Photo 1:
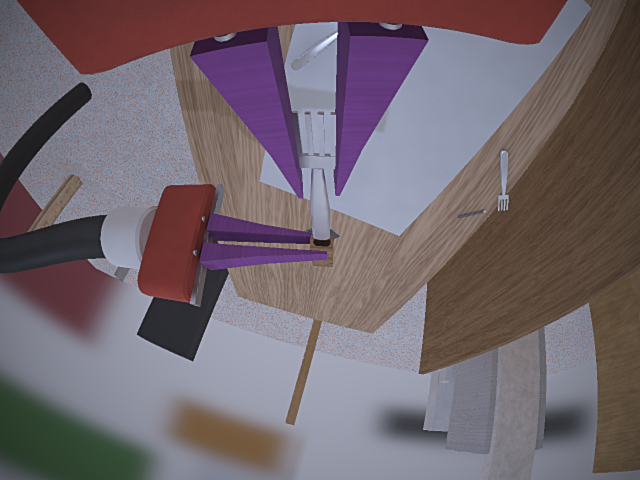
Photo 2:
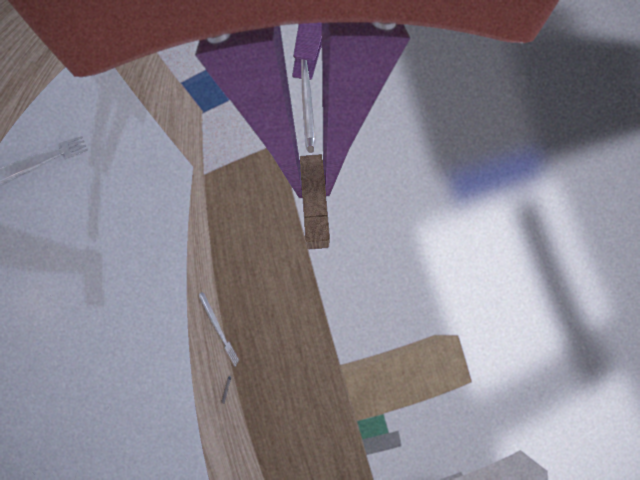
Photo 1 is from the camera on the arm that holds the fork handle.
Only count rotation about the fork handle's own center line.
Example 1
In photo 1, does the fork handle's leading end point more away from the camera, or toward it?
Away
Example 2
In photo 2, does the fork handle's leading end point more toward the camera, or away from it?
Toward
